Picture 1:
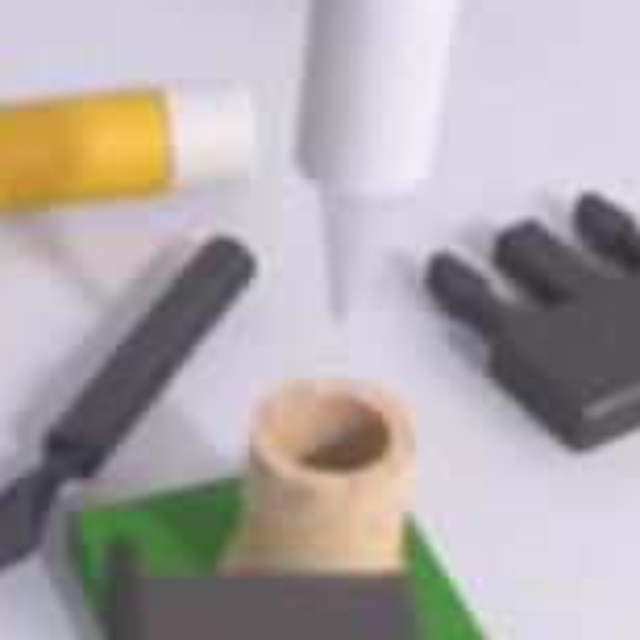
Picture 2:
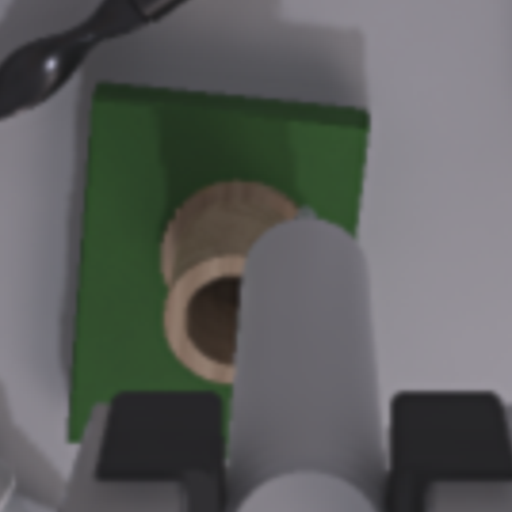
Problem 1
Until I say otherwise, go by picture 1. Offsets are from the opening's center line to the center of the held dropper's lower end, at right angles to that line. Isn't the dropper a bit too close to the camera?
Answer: No
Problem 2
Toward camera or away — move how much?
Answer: 18.2 mm toward the camera.
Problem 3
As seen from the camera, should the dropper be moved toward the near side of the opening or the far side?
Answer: near
